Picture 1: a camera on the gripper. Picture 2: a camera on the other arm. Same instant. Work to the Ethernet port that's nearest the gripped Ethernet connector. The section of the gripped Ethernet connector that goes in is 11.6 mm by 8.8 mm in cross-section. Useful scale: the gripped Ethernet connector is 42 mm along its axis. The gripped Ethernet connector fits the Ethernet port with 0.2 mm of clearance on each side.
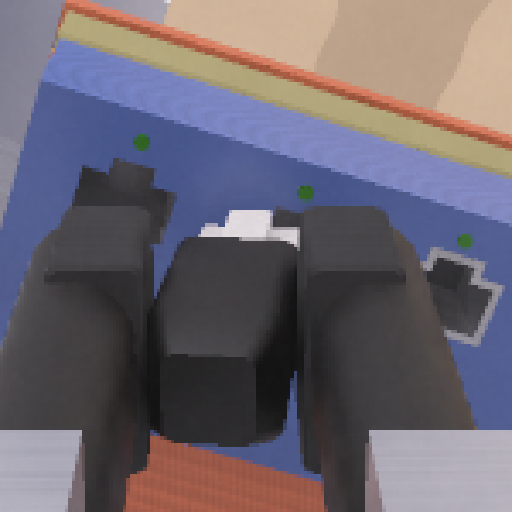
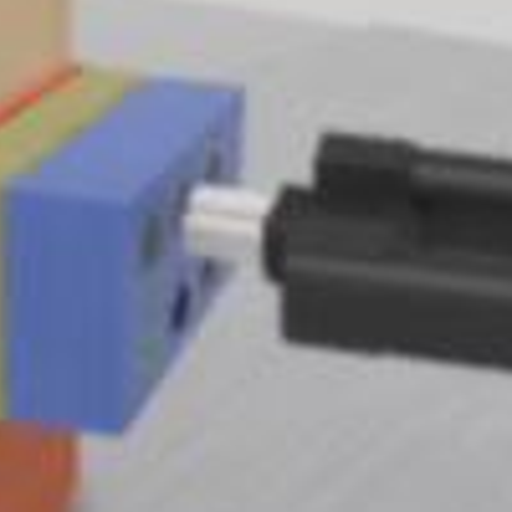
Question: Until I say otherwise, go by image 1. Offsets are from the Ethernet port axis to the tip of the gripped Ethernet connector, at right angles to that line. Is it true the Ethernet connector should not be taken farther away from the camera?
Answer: No

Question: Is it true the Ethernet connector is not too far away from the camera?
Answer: Yes

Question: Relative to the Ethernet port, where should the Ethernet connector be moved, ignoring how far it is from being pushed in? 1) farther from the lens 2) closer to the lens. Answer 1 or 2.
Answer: 1

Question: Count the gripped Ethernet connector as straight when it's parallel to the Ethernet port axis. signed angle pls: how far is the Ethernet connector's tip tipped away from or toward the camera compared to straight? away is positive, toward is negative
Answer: +2°

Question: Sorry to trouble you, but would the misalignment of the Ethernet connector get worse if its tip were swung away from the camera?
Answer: Yes

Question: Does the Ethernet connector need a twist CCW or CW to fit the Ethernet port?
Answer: It needs an 18° twist CW.

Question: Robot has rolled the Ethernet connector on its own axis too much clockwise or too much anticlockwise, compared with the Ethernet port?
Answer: anticlockwise

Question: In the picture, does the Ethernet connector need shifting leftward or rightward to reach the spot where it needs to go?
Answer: It needs shifting rightward.

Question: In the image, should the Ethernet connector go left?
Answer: No

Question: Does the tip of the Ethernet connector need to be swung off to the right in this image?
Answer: No.
